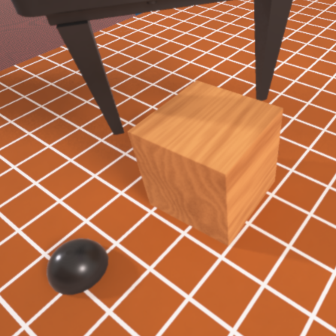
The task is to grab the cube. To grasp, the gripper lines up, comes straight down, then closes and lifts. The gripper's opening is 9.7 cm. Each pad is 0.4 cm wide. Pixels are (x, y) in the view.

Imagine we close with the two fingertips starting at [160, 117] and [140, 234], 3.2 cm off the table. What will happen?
It slips out as the fingers close.
